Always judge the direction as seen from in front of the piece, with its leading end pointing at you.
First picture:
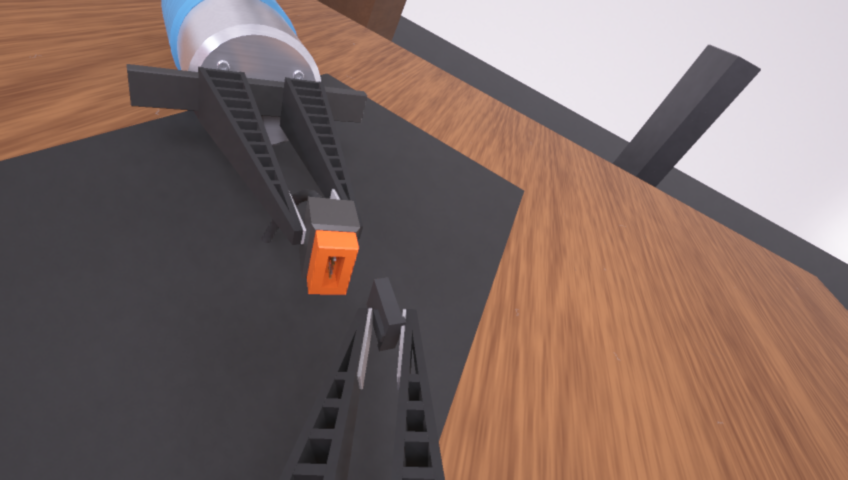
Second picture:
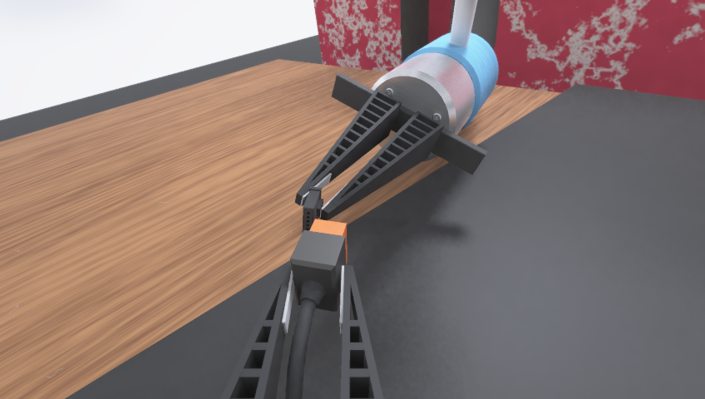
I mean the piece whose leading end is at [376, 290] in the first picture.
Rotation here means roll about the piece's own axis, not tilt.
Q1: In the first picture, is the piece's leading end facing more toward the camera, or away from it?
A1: away
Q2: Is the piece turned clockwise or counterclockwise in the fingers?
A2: counterclockwise
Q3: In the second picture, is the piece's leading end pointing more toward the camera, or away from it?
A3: toward
